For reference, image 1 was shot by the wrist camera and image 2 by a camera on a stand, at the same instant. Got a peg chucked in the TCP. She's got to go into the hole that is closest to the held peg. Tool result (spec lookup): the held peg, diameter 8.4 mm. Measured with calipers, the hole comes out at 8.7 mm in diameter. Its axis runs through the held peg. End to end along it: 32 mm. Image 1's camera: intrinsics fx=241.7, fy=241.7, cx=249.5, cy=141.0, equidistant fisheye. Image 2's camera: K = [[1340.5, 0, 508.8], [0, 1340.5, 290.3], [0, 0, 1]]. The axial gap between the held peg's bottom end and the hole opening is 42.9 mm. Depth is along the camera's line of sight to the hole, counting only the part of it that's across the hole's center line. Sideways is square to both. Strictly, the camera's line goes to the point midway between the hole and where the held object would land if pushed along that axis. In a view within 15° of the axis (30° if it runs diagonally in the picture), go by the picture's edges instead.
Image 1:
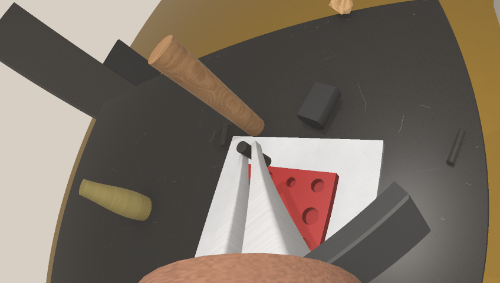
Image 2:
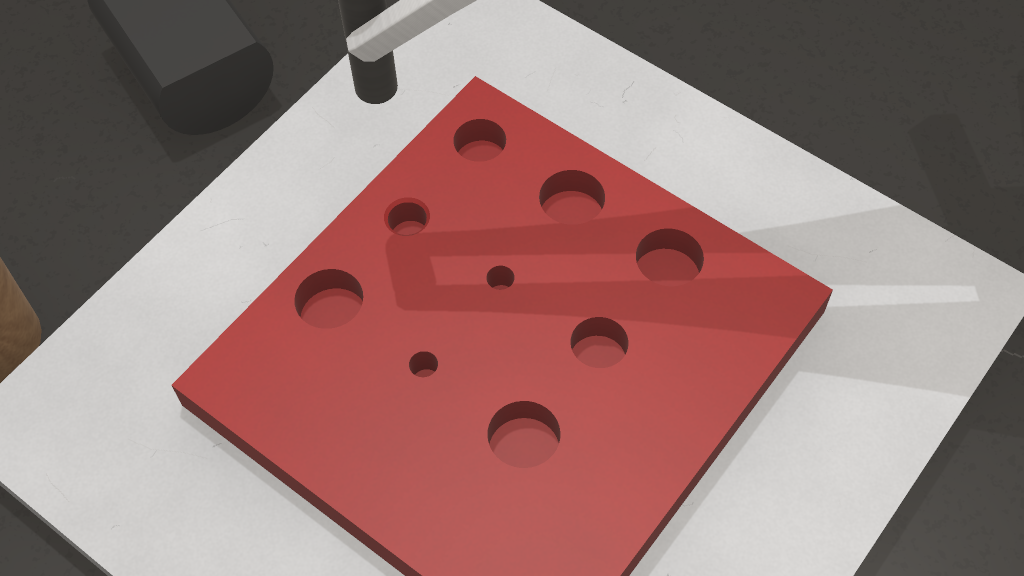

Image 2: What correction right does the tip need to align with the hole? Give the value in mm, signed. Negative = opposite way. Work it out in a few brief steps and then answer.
Tip at (376, 88), hole at (406, 216)
Gap along the axis ≈ 42.9 mm
Pushed straight in, it lands at (395, 209)
Its miss has a component of 9.9 px left
Scale that way ≈ 4.5 px/mm
Offset = 9.9 / 4.5 = 2.2 mm
Final answer: 2.2
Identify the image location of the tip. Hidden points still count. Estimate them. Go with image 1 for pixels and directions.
(266, 162)
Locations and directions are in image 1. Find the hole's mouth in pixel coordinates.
(290, 181)
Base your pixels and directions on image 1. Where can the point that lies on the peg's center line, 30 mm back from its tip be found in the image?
(242, 147)
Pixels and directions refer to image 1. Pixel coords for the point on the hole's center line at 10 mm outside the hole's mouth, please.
(285, 178)
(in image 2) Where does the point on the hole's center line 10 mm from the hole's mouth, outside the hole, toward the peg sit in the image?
(403, 191)
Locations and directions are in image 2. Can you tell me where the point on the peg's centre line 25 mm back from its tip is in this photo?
(362, 3)
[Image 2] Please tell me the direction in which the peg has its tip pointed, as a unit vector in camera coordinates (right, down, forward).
[0.01, 0.47, 0.88]
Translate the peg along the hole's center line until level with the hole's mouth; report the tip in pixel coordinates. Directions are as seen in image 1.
(291, 178)
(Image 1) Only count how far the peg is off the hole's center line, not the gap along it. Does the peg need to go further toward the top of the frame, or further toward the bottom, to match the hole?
Further toward the bottom
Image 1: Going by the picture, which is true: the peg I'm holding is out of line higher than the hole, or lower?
higher
